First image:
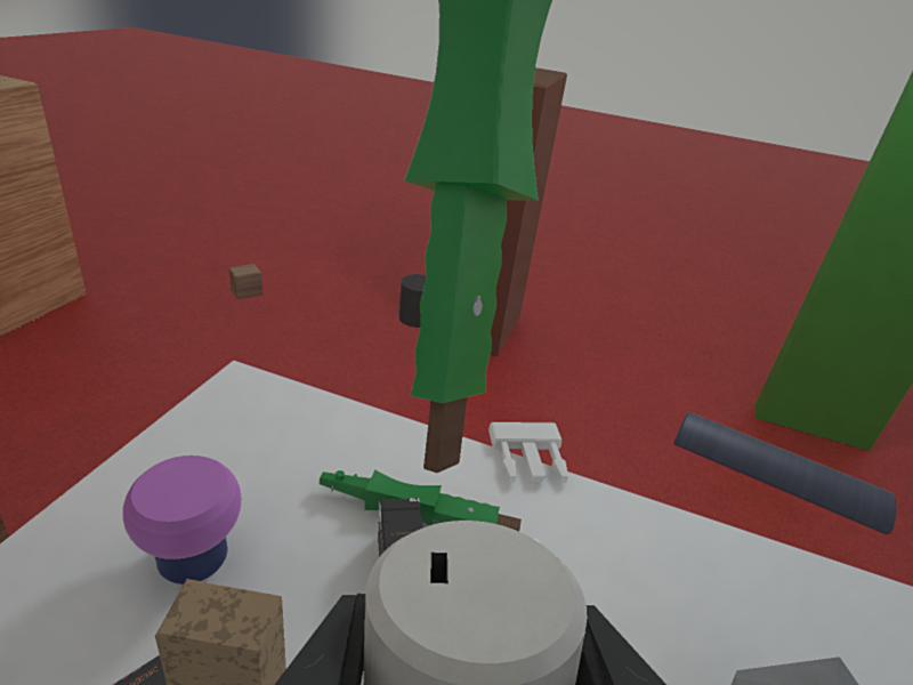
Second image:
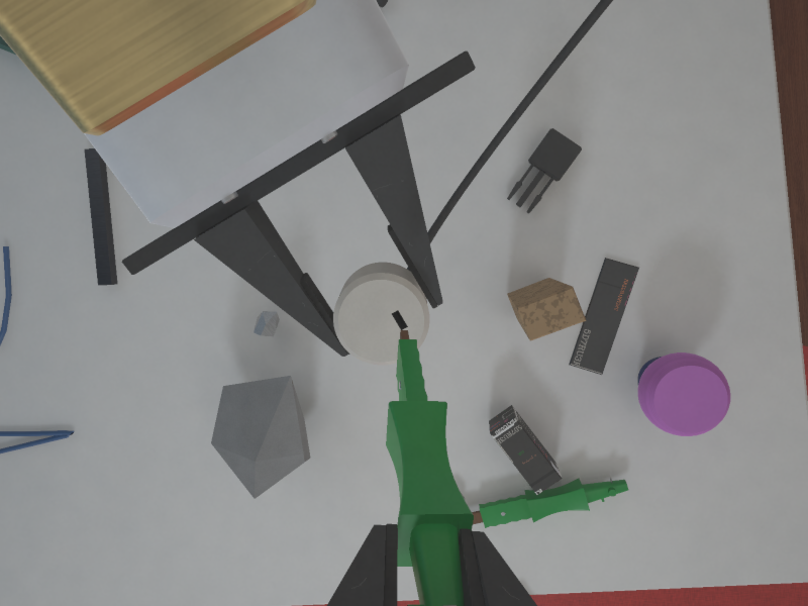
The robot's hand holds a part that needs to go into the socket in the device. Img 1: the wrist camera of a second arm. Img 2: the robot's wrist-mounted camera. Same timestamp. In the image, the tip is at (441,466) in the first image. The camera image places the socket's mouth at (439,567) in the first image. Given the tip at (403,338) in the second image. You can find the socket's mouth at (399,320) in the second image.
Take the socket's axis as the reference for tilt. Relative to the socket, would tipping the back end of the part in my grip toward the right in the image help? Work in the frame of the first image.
No
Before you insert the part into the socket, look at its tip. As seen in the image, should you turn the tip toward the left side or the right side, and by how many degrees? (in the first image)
The right side, 2 degrees
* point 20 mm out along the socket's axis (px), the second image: (399,340)
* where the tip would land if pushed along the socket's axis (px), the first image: (434,561)
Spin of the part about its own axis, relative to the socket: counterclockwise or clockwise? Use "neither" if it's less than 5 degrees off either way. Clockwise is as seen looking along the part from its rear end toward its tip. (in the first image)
clockwise
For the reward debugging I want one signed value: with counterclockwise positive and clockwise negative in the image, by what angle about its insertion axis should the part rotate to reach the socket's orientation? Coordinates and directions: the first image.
33°
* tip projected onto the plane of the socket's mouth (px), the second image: (403,322)
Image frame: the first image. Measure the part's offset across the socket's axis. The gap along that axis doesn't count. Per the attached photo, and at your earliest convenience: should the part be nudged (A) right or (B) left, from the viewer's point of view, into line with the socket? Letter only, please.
A
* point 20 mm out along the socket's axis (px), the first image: (448,451)
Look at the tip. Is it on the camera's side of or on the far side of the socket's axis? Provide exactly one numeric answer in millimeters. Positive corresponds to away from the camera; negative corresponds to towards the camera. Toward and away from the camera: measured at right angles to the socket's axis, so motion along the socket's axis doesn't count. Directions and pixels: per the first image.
1.1
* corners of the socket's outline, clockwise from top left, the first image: (430,552), (447,552), (448,583), (430,583)
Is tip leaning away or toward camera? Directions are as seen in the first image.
toward
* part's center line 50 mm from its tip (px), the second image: (421,459)
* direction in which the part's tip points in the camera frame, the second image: [-0.06, -0.47, 0.88]
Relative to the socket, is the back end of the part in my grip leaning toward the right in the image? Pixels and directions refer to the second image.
Yes
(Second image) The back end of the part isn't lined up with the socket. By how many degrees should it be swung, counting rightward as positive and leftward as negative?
-4°
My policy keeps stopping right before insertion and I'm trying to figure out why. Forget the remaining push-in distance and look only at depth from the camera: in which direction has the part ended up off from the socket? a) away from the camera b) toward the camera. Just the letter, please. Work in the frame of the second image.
a
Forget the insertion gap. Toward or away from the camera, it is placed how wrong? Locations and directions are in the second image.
Too far away from the camera
